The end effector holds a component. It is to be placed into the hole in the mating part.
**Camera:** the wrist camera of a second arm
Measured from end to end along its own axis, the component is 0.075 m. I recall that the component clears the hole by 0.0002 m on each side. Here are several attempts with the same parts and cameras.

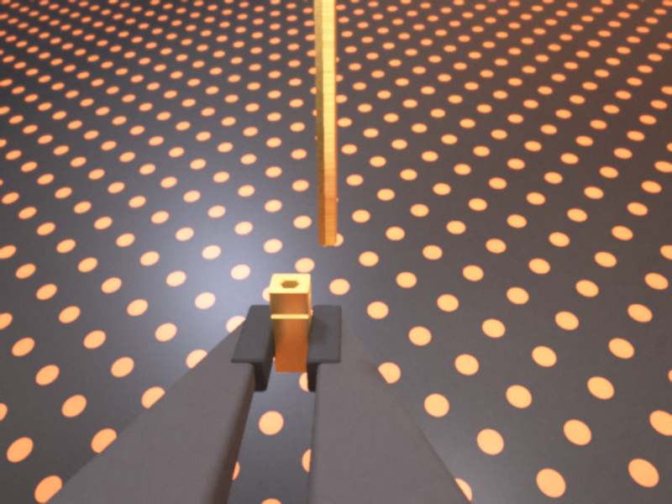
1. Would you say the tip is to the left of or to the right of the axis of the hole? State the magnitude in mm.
Right, 8.6 mm

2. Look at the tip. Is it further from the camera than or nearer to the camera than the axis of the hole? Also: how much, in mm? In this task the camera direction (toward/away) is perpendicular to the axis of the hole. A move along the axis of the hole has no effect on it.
Nearer, 5.2 mm

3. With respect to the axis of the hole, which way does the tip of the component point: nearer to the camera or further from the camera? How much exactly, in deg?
Nearer, 5.8 degrees

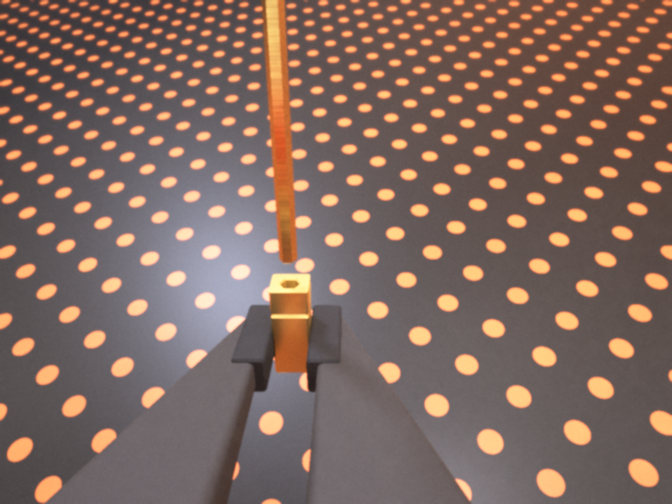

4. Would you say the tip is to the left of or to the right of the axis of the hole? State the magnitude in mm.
0.0 mm

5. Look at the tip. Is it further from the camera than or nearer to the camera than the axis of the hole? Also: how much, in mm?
0.0 mm

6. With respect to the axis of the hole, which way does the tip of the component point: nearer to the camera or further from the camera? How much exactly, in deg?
0.0 degrees

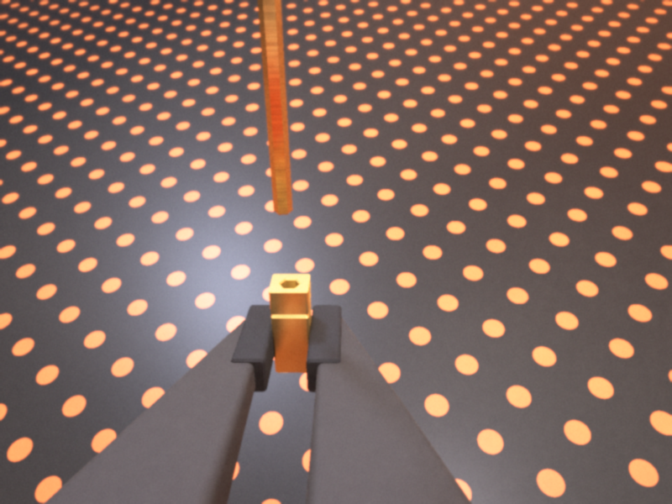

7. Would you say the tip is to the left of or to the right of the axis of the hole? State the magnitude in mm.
Left, 0.5 mm

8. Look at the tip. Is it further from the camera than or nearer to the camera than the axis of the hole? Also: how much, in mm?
Further, 1.6 mm

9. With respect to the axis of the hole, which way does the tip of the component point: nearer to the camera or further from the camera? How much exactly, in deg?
Further, 2.6 degrees

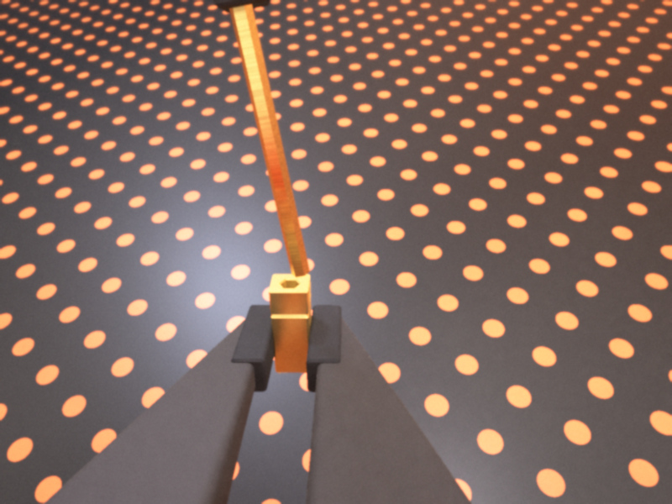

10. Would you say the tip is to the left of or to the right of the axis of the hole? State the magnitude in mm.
Right, 2.6 mm

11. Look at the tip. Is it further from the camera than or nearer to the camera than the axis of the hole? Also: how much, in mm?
Nearer, 4.4 mm

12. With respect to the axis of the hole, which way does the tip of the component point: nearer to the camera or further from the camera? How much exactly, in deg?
Nearer, 4.5 degrees

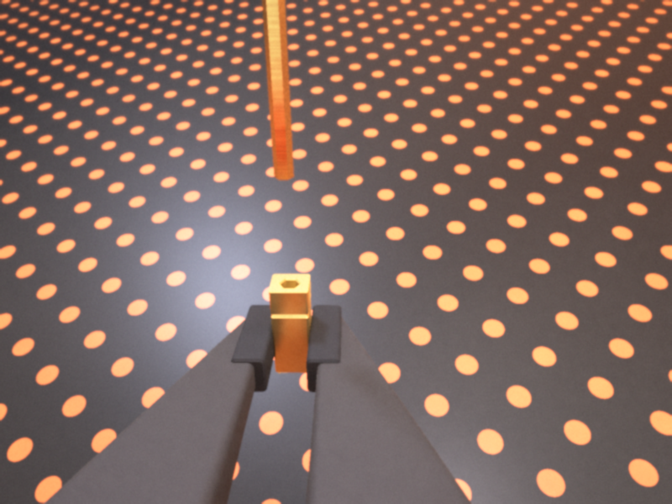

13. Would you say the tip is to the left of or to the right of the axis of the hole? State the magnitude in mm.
Right, 0.1 mm

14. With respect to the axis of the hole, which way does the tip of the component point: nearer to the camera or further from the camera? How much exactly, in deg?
0.0 degrees

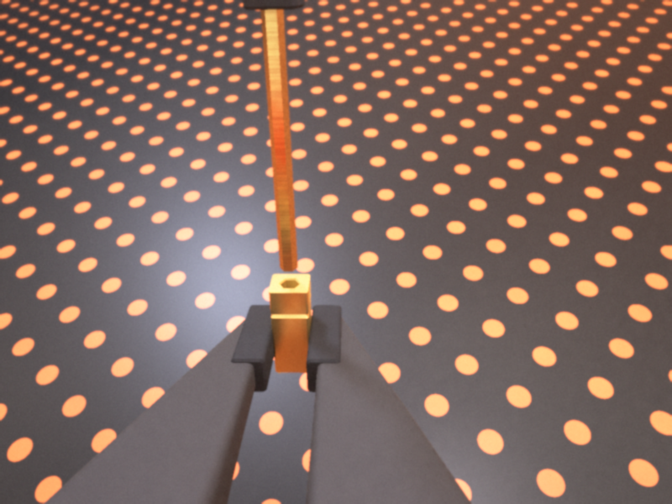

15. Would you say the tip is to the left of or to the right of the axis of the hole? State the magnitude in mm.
0.0 mm

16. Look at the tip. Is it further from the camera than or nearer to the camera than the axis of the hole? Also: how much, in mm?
0.0 mm

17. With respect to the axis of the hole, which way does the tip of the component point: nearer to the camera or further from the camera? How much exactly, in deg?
Nearer, 0.3 degrees
